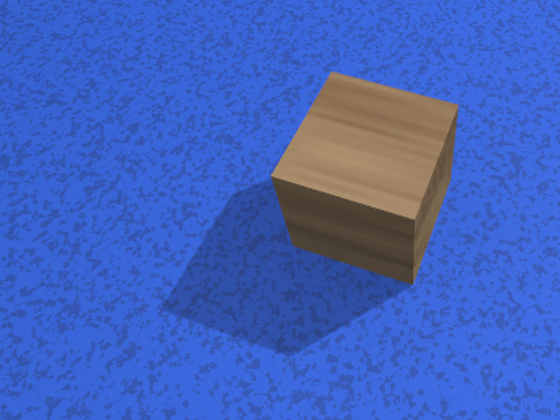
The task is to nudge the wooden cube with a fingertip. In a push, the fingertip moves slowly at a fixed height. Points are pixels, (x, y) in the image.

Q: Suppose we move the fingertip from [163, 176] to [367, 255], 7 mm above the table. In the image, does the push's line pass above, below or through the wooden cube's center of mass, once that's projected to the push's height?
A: Below it

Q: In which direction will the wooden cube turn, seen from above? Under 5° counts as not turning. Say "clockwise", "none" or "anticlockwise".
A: anticlockwise
